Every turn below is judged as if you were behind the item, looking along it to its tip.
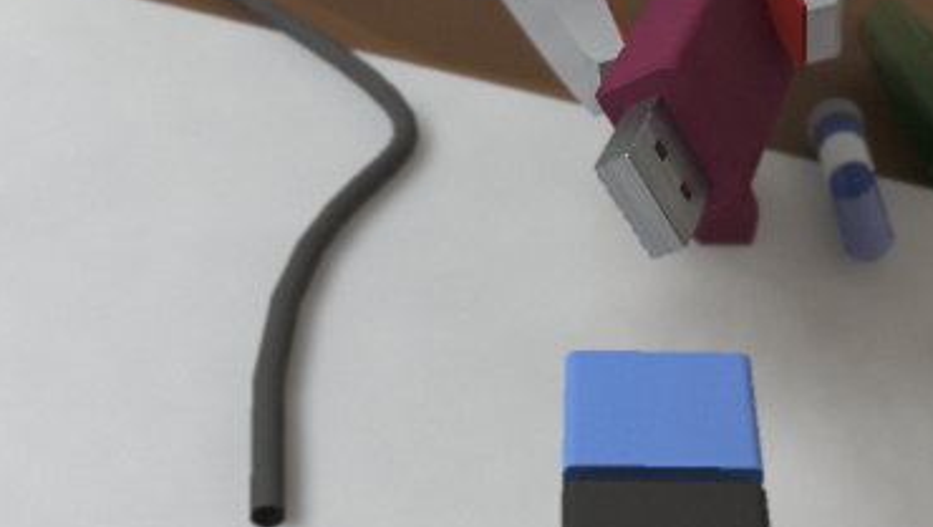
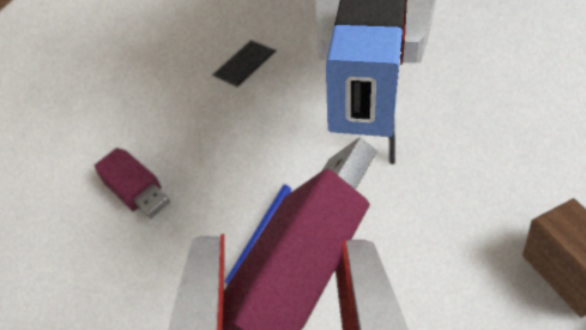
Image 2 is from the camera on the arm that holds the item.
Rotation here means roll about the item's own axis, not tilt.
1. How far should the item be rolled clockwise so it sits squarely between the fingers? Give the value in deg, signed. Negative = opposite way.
-24

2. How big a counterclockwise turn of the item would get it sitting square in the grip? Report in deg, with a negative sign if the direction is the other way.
24
